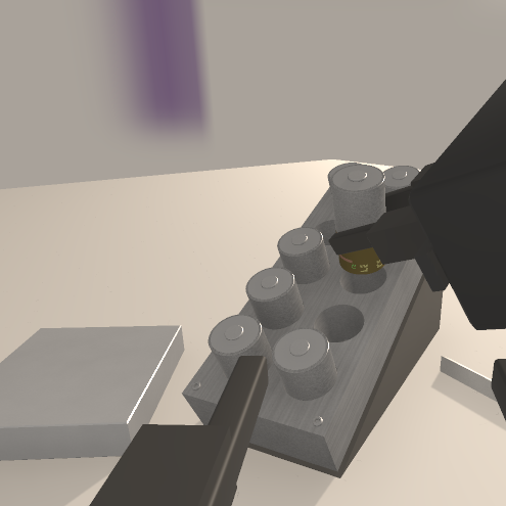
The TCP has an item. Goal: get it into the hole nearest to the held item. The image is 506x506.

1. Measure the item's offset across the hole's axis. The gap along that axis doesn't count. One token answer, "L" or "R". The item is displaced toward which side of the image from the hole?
R
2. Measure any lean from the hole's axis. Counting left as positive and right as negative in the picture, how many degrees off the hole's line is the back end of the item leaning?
-5°
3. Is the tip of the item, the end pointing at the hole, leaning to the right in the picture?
No
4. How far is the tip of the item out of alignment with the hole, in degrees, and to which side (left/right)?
5 degrees, left
